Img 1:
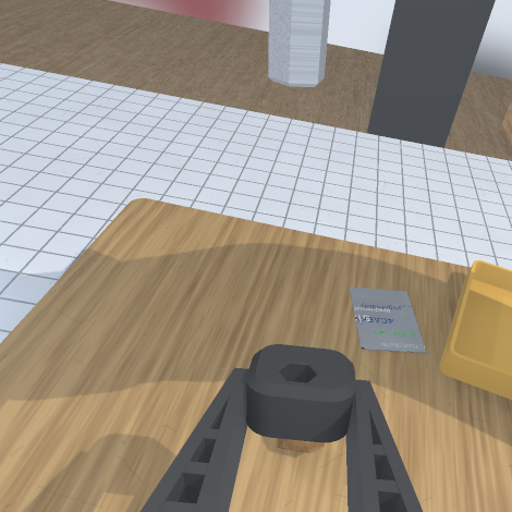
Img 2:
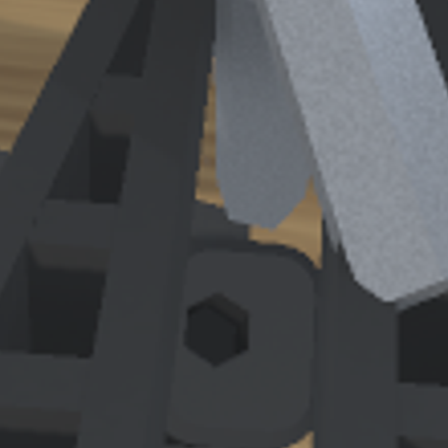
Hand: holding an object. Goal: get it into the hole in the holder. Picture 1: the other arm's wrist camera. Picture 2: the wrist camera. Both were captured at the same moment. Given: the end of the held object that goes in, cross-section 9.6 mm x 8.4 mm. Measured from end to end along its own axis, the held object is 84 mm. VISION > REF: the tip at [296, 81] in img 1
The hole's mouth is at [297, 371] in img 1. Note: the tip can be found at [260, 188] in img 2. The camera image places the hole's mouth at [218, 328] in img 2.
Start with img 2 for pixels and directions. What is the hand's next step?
Swing the object's rear end 10° to the right, pivoting on its tip. Roll it 20° clockwise, as seen from its rear end. Move the object 6 mm to the right and 5 mm toward the bottom of the picture. Then guide it straight in.
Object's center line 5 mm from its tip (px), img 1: [298, 43]
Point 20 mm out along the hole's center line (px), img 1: [304, 300]
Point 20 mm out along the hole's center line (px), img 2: [243, 303]
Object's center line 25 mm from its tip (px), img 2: [266, 119]
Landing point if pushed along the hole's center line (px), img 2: [177, 293]
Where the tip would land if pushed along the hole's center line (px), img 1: [278, 383]
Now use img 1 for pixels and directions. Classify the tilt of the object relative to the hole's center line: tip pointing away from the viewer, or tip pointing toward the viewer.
Away
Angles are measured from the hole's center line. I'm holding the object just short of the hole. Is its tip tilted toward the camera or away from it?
Away from the camera.
